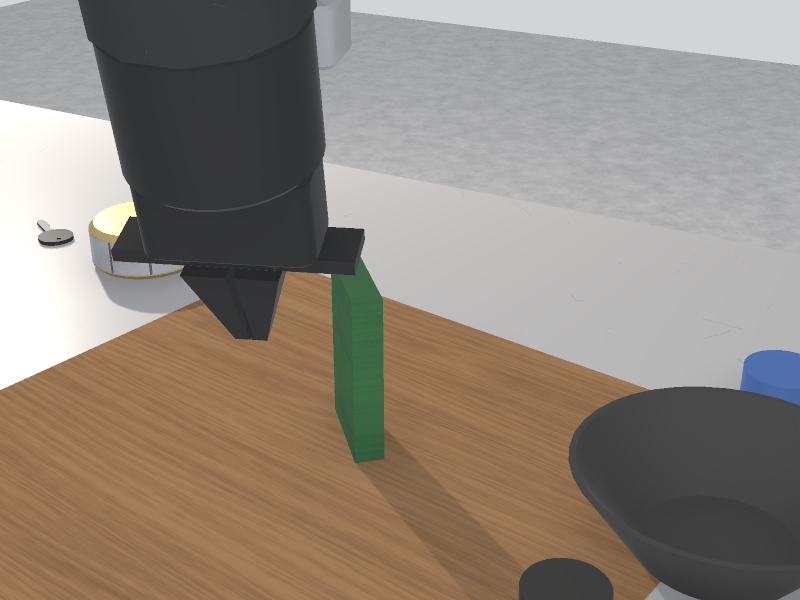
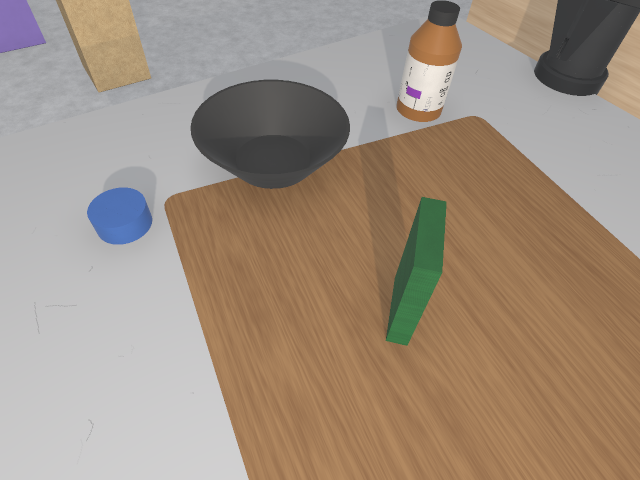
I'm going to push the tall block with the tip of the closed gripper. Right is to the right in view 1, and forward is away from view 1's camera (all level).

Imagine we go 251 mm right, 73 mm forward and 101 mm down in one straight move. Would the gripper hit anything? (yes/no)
no
